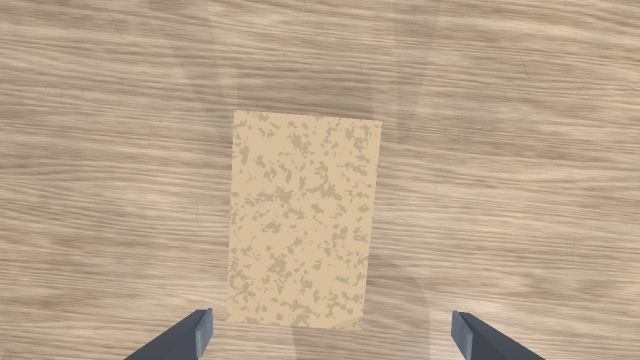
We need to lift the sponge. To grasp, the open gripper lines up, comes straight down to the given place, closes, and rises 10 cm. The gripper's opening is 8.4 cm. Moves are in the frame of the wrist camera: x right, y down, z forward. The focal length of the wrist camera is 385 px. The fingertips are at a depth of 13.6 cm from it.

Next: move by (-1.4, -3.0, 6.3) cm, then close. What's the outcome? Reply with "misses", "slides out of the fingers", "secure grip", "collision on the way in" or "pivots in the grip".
secure grip

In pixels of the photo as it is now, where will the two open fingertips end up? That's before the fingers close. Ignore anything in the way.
(220, 218) and (383, 219)

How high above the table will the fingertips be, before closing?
1.4 cm
